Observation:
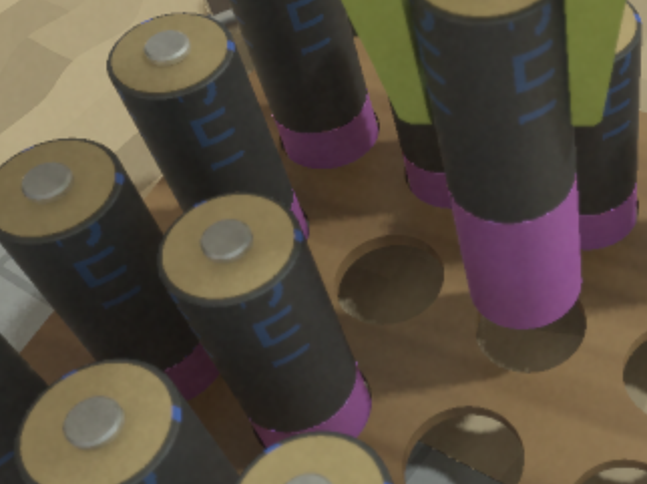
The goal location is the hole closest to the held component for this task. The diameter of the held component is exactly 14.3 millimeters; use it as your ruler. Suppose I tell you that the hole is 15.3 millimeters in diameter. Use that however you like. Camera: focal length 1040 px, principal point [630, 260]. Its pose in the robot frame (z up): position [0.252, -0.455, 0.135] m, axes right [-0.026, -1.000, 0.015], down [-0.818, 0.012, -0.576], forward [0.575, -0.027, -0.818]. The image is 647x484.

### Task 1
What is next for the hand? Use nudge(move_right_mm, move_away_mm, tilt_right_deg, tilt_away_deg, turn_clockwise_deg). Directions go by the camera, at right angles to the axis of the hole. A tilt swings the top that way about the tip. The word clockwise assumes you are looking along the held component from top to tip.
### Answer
nudge(0.1, 0.4, 0, 0, 0)
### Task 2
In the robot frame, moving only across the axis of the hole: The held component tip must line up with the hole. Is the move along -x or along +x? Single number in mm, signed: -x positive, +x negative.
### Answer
0
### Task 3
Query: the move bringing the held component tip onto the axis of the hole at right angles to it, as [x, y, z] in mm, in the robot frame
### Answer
[0.4, 0.0, 0.0]
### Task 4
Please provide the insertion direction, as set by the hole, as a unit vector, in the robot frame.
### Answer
[0.00, 0.00, -1.00]
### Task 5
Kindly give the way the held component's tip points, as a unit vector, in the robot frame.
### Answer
[0.00, 0.00, -1.00]
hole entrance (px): [530, 323]
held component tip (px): [525, 283]
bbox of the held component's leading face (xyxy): [469, 238, 581, 330]
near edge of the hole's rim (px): [536, 372]
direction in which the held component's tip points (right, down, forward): [-0.01, 0.58, 0.82]
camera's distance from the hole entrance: 14.2 cm
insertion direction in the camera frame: [-0.02, 0.58, 0.82]
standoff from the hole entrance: 11 mm
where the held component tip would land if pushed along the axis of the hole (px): [530, 326]
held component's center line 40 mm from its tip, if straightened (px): [497, 50]
